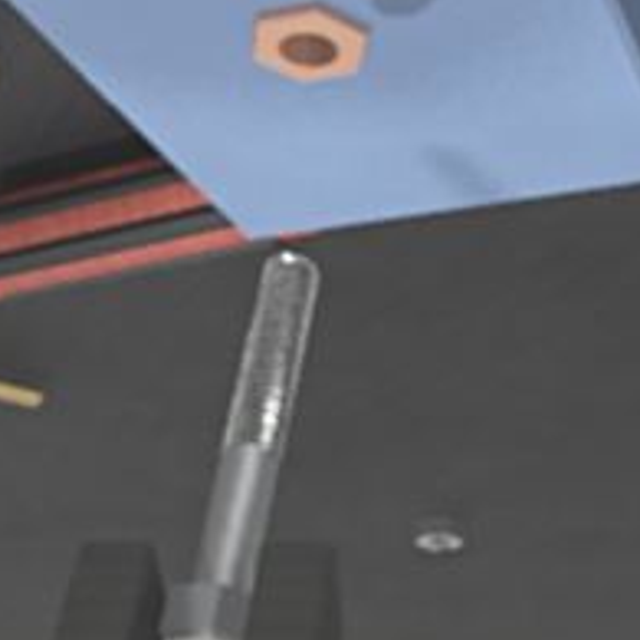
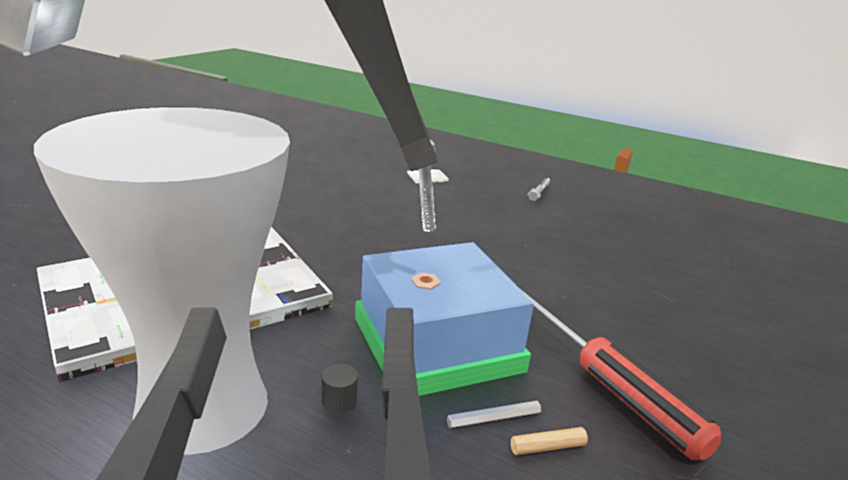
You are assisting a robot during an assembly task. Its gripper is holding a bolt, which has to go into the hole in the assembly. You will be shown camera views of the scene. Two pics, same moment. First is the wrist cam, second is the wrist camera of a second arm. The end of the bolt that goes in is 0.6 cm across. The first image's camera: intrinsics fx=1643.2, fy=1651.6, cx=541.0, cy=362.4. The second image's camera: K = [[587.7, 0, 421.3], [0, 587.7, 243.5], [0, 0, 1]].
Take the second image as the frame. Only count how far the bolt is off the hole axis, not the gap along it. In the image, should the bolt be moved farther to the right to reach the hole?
Yes
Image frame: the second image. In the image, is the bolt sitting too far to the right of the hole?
No
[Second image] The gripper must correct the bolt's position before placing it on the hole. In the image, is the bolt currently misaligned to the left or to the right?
To the left
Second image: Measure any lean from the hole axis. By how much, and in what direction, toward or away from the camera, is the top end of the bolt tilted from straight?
7° toward the camera
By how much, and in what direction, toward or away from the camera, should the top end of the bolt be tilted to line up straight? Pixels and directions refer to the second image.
7° away from the camera
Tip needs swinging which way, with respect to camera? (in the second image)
Toward the camera.
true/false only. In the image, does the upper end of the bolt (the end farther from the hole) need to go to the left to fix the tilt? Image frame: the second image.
false
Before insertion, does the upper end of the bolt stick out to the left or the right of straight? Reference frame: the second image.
left
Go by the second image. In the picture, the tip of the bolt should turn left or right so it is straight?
left
